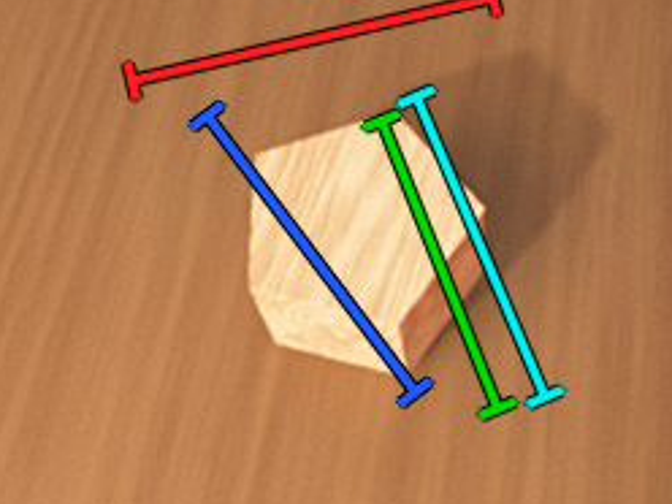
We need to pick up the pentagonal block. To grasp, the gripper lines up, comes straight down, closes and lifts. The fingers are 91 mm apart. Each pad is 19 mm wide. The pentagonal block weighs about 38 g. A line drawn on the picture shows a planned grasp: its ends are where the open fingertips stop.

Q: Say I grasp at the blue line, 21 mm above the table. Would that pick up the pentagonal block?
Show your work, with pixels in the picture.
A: Open fingertips: [207, 115] and [415, 392]
Way in: clear.
The fingers overlap it by 12 mm from their tips.
Width at the pads: 54 mm
Once gripped, the pads press on it head-on.
Weight: about 38 g
Center of mass: [363, 248], 11 mm horizontally from the middle of where it's gripped
The pads can hold that.
Answer: Yes.
